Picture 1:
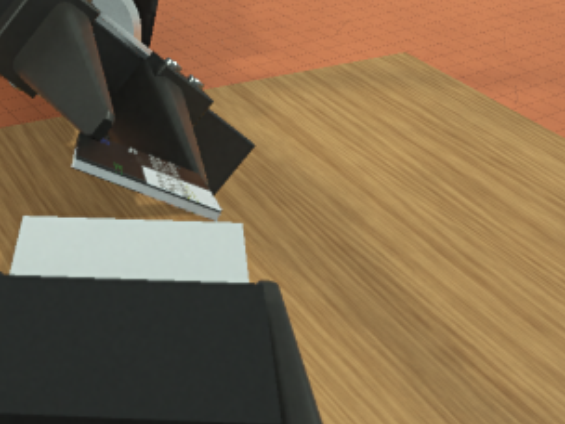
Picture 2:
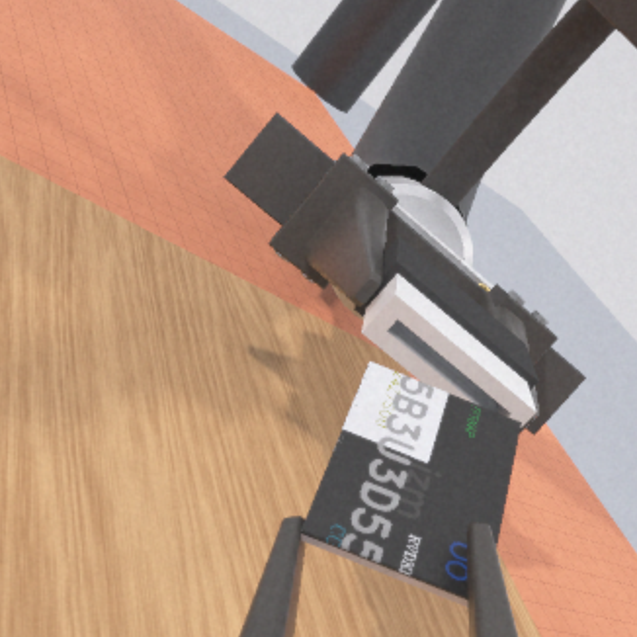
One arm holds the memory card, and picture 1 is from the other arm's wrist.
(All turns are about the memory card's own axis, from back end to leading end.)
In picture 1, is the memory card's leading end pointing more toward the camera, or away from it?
Toward
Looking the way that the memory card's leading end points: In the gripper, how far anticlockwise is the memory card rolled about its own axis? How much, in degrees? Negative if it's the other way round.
-17
